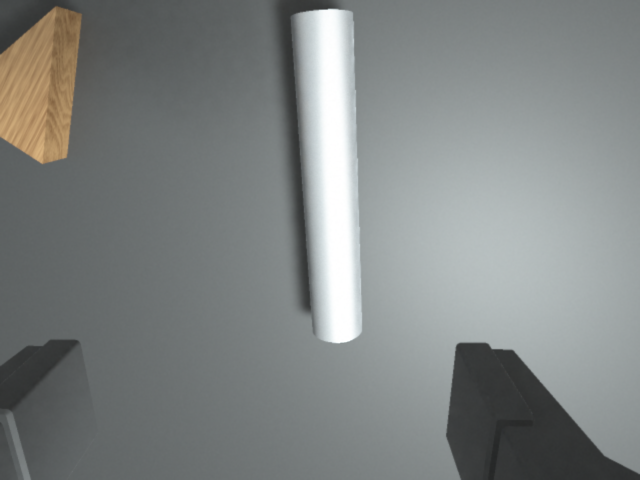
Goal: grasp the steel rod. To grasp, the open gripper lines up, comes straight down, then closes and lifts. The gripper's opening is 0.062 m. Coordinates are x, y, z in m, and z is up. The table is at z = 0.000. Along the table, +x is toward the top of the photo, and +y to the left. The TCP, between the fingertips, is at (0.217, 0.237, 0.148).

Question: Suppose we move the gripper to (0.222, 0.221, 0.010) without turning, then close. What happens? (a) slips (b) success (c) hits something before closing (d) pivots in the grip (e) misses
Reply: b

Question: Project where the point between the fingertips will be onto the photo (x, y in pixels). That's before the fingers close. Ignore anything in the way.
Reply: (341, 191)

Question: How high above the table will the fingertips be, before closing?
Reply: 0.010 m

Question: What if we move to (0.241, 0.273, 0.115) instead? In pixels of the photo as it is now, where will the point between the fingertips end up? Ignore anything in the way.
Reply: (126, 208)
